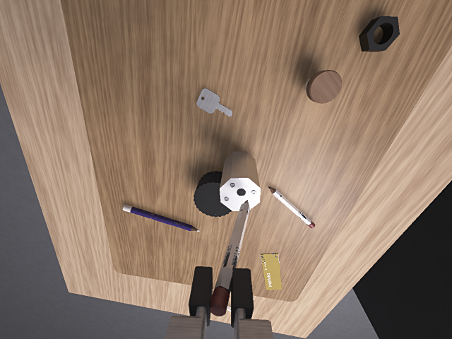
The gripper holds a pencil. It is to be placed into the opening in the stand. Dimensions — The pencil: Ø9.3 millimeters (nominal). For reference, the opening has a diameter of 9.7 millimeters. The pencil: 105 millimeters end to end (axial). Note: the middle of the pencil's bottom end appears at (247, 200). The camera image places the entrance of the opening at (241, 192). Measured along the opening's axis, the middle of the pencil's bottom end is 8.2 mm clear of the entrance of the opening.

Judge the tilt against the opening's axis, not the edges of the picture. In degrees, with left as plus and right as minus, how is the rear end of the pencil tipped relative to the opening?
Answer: +10°
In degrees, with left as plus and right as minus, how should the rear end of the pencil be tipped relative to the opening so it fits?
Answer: -10°
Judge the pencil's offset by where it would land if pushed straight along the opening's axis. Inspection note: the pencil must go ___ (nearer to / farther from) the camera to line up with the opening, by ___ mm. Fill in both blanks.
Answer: Nearer to, 4.1 mm
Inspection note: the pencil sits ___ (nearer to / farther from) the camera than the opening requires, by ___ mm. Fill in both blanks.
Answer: Farther from, 4.1 mm
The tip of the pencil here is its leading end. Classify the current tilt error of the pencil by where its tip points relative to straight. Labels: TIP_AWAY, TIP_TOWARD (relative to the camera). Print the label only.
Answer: TIP_AWAY
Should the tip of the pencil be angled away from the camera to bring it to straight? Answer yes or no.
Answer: no
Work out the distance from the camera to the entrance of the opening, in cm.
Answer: 19.3 cm
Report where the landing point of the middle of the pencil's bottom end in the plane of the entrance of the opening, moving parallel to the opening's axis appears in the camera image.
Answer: (247, 195)
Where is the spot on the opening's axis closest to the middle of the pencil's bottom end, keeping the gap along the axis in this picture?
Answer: (241, 196)
